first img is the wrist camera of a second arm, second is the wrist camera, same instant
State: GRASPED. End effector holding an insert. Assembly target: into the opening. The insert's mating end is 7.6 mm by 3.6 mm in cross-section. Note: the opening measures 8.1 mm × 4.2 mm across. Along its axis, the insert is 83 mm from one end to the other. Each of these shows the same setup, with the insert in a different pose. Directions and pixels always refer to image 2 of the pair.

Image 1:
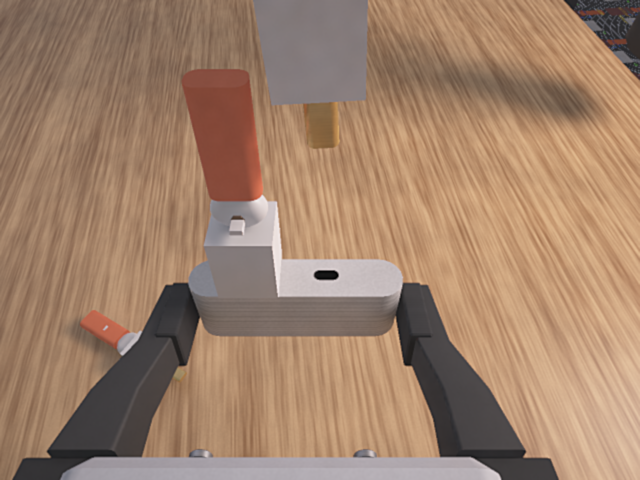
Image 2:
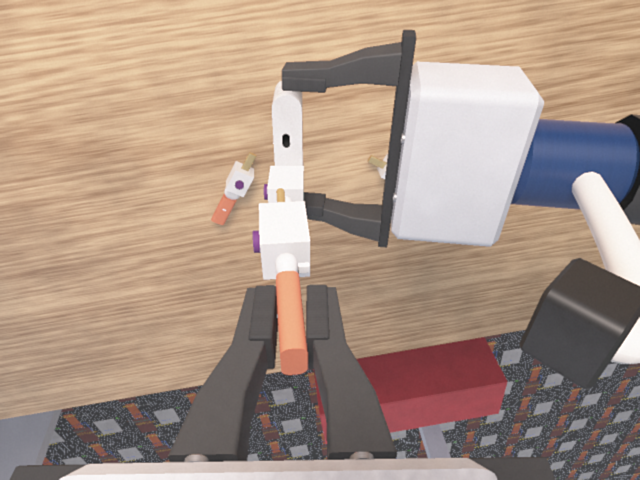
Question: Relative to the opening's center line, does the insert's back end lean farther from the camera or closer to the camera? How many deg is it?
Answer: 3° farther

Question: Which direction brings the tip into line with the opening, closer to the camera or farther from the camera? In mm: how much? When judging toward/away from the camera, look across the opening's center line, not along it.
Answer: 1.3 mm closer
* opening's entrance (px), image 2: (286, 140)
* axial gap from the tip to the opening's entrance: 49.2 mm

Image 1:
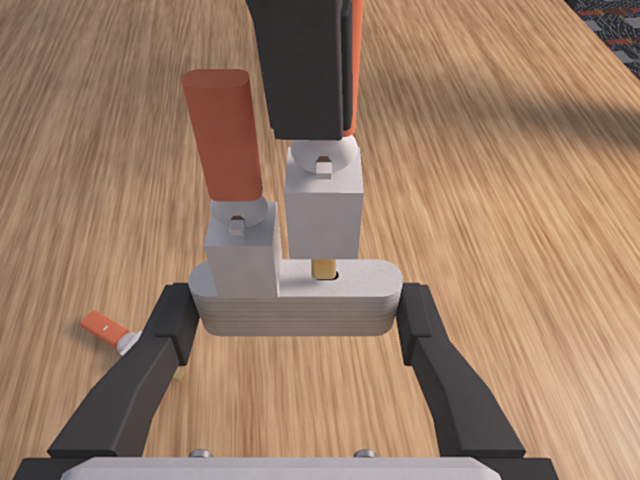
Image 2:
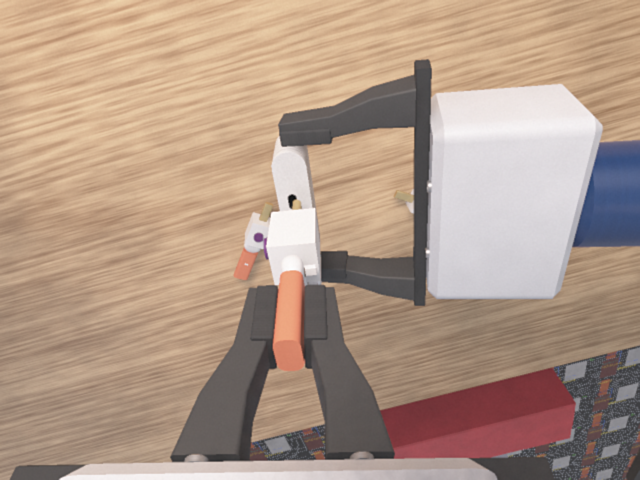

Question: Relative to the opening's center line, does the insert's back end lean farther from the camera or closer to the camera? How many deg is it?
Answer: 0°

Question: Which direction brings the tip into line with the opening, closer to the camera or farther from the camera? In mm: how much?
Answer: 0.4 mm closer
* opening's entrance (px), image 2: (292, 202)
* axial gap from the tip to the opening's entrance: 2.9 mm

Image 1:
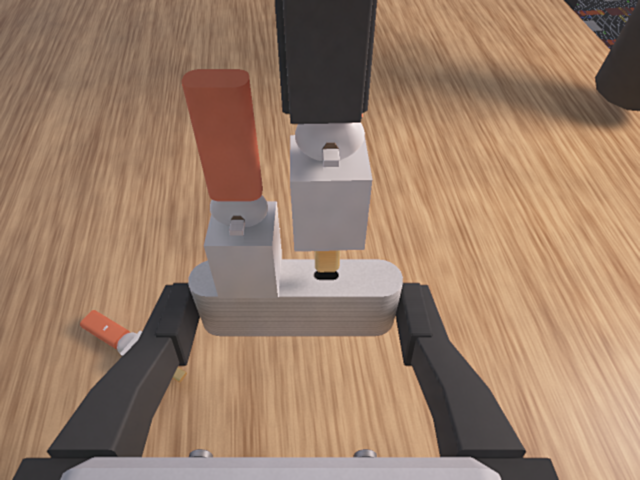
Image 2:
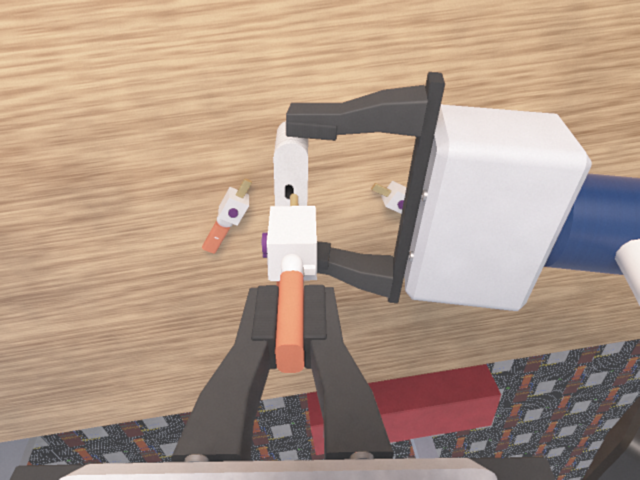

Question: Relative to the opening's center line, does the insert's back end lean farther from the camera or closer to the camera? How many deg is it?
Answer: 0°

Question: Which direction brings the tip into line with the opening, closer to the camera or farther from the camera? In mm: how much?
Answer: 0.3 mm farther
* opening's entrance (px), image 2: (289, 191)
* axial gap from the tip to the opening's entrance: 7.1 mm

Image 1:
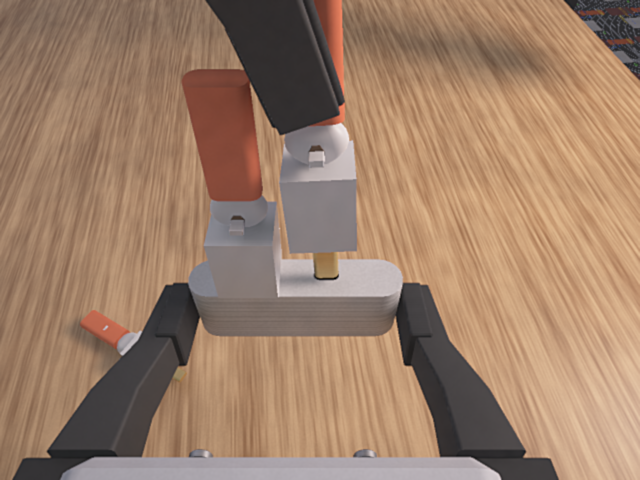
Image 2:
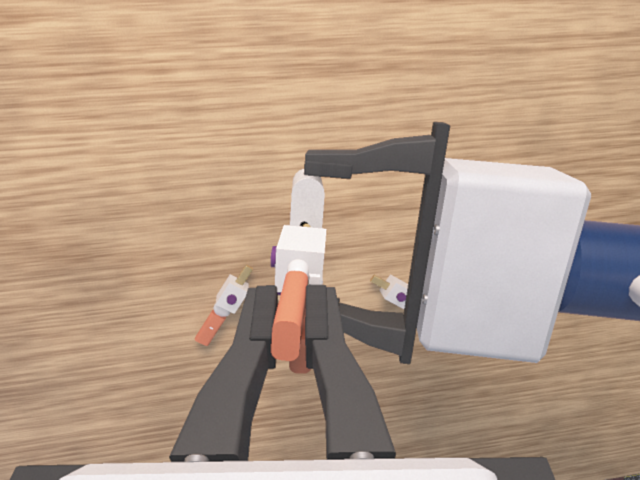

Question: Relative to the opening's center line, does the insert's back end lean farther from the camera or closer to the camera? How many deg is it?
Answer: 3° farther

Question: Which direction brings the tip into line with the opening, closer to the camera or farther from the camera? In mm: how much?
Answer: 0.1 mm closer
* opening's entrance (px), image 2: (303, 229)
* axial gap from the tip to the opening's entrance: 2.4 mm

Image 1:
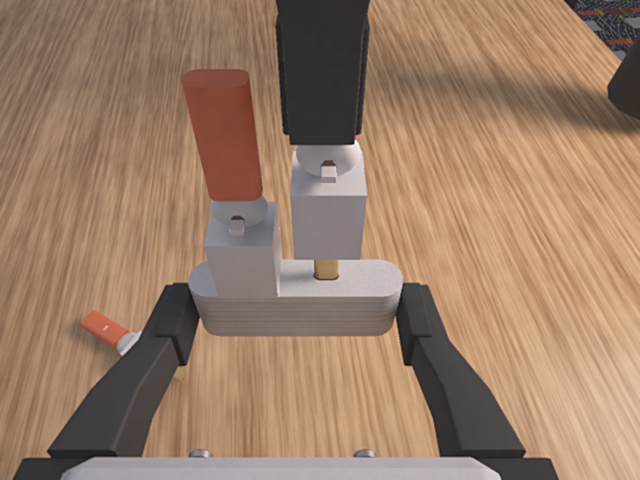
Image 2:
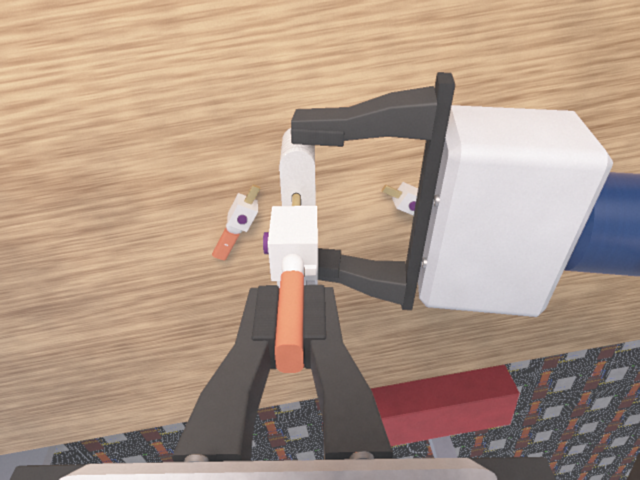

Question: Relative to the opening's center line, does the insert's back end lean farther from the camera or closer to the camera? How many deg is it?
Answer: 0°

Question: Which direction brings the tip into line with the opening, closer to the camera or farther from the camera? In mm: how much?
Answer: 0.0 mm
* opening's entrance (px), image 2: (296, 200)
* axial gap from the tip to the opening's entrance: 0.1 mm
